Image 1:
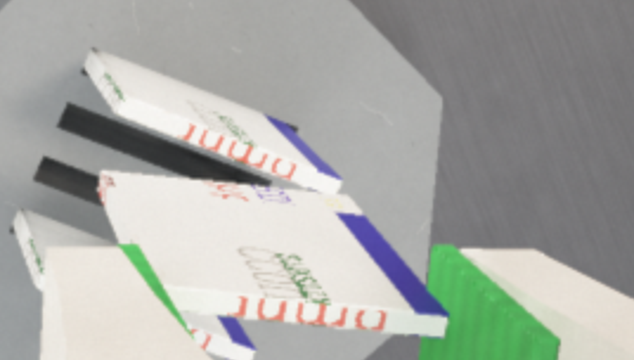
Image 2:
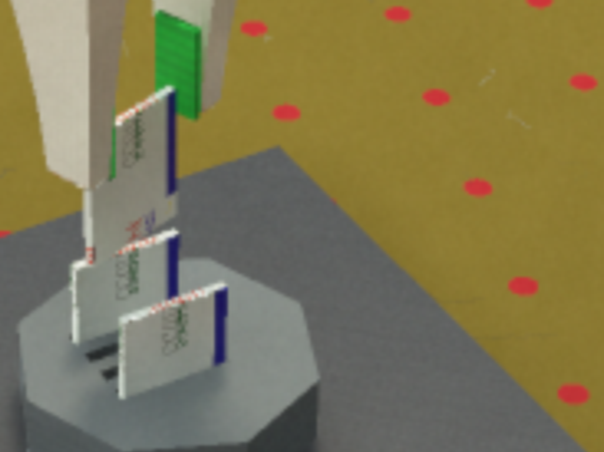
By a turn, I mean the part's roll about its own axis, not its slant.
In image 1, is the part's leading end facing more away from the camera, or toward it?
away
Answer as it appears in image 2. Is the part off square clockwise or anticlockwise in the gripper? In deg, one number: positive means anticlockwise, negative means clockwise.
-5.1
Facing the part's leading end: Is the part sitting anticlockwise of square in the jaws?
yes
